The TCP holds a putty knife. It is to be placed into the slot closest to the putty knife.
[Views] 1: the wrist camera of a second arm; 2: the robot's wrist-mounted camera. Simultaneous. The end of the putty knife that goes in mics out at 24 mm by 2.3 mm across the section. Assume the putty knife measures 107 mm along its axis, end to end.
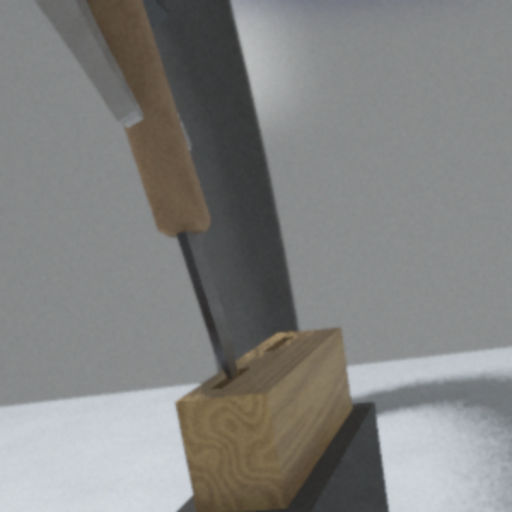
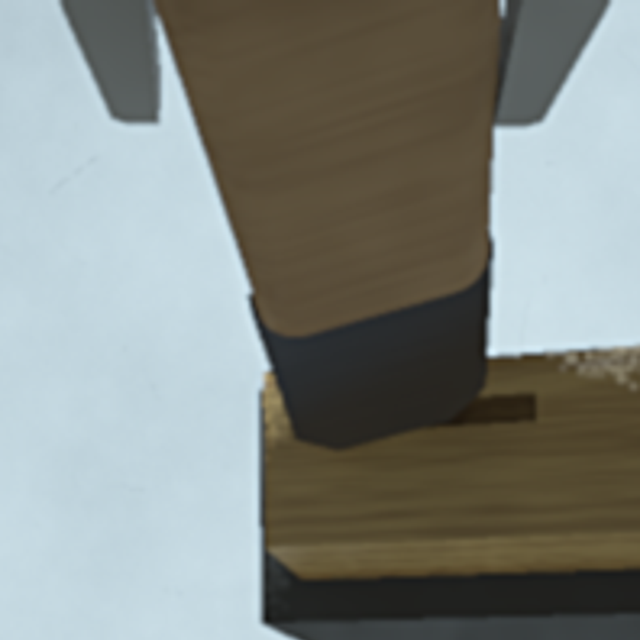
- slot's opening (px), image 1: [231, 378]
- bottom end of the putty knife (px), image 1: [232, 375]
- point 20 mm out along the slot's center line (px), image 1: [218, 305]
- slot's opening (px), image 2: [436, 413]
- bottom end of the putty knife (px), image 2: [391, 432]
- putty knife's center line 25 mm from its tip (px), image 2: [377, 336]
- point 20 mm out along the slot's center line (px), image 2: [428, 362]
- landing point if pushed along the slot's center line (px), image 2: [392, 436]
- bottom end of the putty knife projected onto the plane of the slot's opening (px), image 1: [234, 382]

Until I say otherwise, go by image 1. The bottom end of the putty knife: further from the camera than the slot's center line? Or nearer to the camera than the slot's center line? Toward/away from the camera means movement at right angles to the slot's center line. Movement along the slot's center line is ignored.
nearer

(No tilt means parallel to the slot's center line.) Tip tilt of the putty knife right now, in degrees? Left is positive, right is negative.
-7°

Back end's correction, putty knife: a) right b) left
a

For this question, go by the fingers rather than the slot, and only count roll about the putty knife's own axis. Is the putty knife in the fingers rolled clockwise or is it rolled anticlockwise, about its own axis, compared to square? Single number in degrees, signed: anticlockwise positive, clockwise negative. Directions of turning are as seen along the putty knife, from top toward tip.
+12

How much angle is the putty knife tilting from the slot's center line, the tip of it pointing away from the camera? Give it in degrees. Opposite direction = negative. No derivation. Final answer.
-4

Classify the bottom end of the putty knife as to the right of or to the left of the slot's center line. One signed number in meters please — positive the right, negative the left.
+0.001

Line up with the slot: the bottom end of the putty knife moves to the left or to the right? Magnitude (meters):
left, 0.001 m

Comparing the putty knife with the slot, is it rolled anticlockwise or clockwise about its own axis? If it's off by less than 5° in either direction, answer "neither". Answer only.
anticlockwise

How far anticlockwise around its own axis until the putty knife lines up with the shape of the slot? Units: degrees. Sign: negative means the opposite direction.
-13
